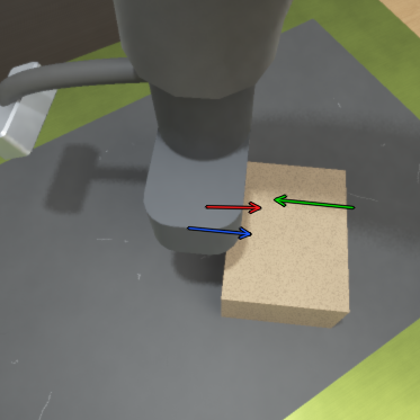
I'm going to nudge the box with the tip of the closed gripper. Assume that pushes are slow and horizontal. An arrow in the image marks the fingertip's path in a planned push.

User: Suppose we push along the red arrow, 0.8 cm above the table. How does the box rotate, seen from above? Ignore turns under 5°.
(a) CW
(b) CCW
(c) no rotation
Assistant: a
